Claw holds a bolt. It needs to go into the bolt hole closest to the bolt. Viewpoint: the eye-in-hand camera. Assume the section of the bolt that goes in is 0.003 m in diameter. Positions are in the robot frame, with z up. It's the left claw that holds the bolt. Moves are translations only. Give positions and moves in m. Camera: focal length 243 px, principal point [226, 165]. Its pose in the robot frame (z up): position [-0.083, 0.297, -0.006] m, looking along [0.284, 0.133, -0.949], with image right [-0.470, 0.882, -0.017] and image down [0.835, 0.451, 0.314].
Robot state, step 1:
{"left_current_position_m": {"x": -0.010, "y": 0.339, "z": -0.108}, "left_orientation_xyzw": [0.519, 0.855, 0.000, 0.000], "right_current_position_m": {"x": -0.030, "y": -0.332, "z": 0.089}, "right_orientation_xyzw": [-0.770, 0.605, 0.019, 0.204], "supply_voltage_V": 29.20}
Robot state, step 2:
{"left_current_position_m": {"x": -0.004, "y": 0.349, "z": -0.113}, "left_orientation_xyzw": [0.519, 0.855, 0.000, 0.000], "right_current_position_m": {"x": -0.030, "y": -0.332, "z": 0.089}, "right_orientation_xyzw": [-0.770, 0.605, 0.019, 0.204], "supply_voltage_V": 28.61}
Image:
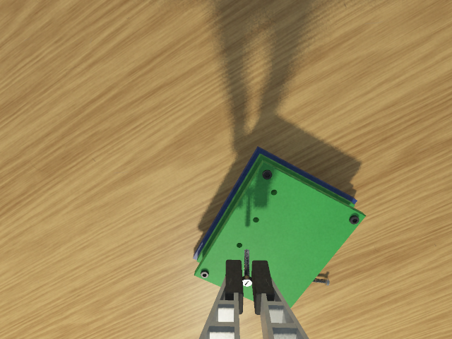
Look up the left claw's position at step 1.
{"x": -0.010, "y": 0.339, "z": -0.108}
